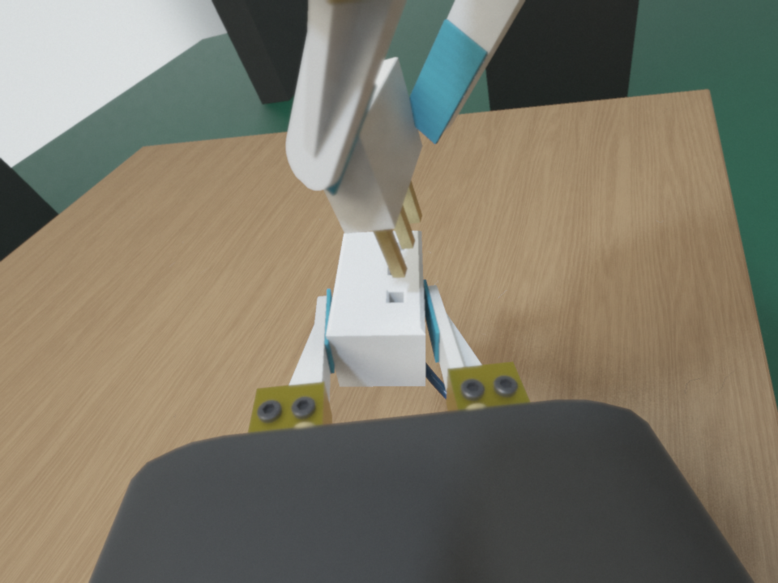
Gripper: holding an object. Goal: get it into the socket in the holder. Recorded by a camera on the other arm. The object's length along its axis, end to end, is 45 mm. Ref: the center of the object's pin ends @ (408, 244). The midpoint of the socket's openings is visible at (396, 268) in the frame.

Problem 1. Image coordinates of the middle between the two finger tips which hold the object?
(372, 150)

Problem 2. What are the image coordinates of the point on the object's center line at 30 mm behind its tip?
(375, 155)

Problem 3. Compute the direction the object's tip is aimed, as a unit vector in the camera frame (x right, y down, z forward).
[0.31, 0.68, 0.67]

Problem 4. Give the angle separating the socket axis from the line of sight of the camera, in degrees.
48 degrees

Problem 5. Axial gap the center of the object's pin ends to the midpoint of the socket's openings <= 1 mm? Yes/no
No

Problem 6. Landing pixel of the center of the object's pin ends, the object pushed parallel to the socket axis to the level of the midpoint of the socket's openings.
(409, 271)

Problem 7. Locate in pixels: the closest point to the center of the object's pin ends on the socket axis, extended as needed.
(395, 242)

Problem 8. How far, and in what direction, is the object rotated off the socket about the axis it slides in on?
12 degrees clockwise

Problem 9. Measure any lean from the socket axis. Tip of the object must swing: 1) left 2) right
1

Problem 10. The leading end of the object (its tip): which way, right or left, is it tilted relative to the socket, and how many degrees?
Right, 14°

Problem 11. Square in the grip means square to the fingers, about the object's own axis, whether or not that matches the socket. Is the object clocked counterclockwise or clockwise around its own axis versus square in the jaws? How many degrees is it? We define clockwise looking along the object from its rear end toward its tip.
Counterclockwise, 21 degrees

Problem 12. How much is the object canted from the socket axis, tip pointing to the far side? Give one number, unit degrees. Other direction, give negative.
-1

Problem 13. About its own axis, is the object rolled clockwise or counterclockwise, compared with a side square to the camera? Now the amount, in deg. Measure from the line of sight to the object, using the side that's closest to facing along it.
Clockwise, 24 degrees

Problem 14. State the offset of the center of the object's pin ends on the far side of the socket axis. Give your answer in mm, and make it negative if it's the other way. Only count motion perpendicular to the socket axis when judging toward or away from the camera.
-1.7

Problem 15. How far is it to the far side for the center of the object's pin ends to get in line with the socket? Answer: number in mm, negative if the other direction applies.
+1.7

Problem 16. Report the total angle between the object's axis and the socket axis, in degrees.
14 degrees
